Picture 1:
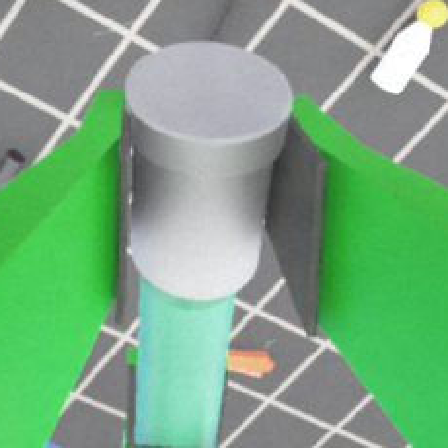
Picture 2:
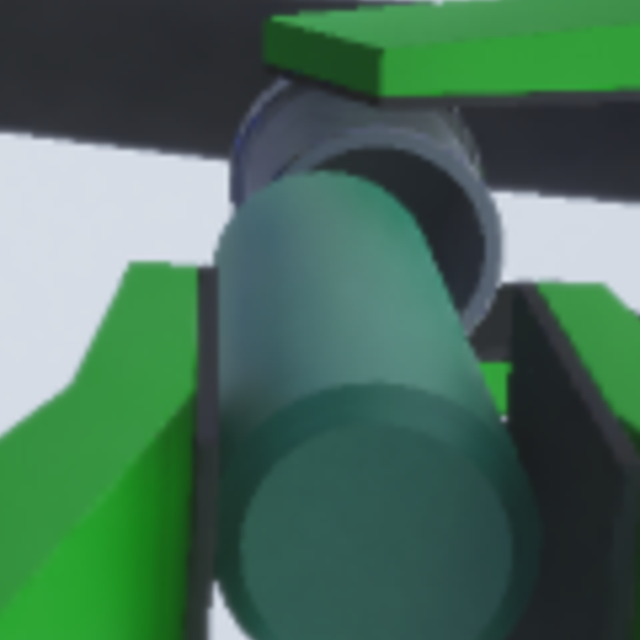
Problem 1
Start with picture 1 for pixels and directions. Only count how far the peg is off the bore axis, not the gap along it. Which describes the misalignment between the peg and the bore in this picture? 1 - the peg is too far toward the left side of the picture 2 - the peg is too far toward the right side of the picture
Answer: 1

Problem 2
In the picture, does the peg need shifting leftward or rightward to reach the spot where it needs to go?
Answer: It needs shifting rightward.

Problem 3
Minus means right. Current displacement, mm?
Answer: 1 mm

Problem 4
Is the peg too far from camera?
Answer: Yes
